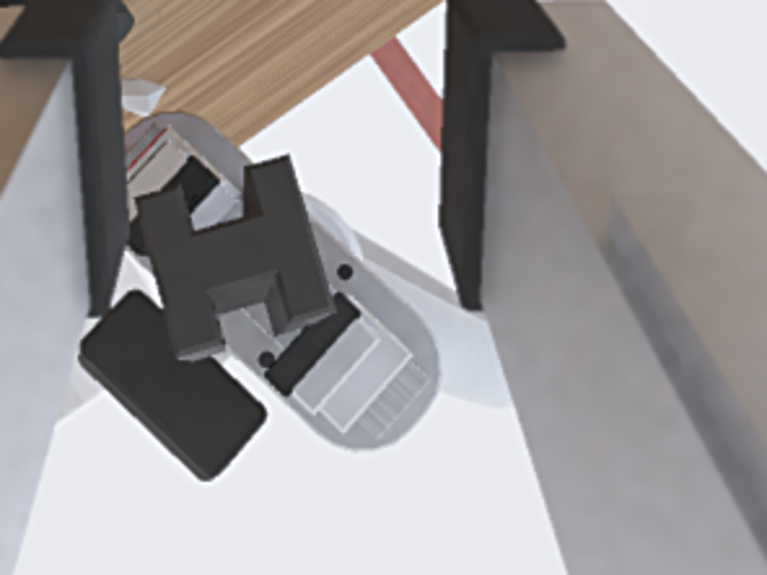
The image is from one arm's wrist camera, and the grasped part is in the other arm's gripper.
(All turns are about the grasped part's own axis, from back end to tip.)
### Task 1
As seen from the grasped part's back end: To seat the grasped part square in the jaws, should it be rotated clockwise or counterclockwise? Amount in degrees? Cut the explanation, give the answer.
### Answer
clockwise, 31.0 degrees

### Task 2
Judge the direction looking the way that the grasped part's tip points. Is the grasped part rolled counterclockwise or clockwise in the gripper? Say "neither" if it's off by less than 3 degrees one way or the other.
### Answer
counterclockwise

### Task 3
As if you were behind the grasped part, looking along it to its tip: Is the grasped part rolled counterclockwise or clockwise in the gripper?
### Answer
counterclockwise
